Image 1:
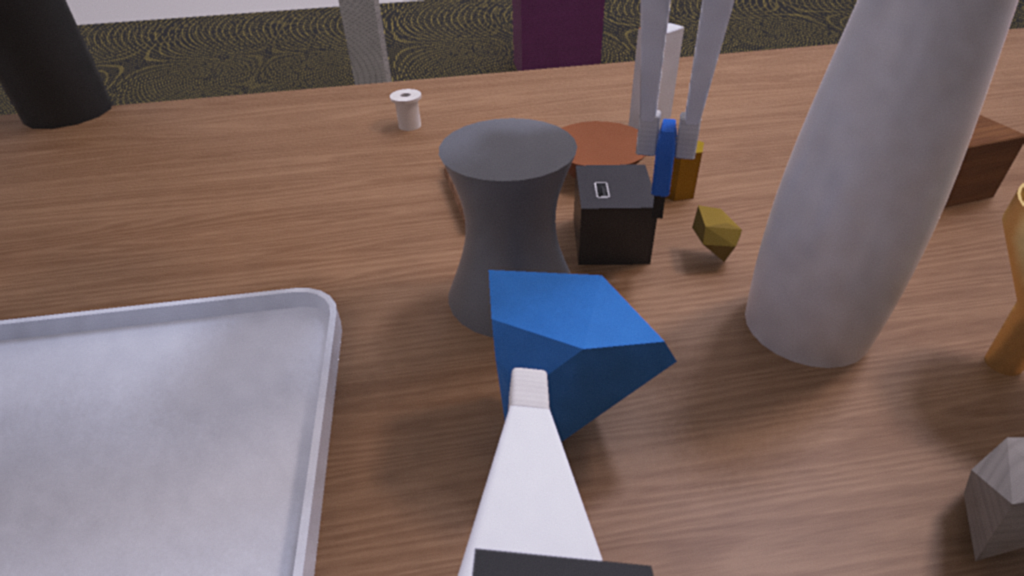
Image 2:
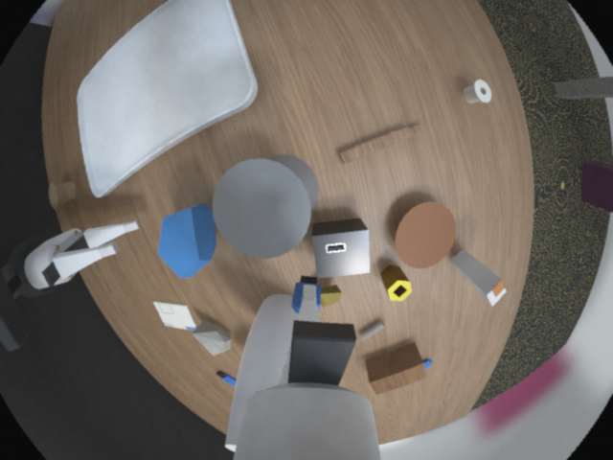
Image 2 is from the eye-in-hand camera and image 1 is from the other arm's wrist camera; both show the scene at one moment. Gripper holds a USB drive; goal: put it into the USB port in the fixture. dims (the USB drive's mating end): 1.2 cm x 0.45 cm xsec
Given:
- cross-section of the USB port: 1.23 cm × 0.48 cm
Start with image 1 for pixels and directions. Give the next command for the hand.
Roll the USB drive 14° anticlockwise, as seen from its rear end. Move the USB drive 25.1 mm to the left and 17.4 mm away from the viewer. Then guide it straight in.
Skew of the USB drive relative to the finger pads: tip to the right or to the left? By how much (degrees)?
Right, 1°
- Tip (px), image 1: [658, 211]
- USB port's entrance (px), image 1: [602, 189]
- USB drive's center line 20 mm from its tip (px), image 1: [663, 168]
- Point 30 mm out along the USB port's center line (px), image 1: [606, 127]
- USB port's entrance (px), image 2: [335, 247]
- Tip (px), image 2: [308, 278]
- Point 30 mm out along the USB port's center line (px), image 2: [339, 268]
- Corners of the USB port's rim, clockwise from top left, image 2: [326, 245], [344, 243], [344, 250], [327, 251]
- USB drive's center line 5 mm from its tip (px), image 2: [308, 282]
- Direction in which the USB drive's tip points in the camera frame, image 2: [0.06, -0.30, 0.95]
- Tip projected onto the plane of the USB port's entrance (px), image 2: [308, 277]
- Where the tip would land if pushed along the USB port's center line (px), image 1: [657, 215]
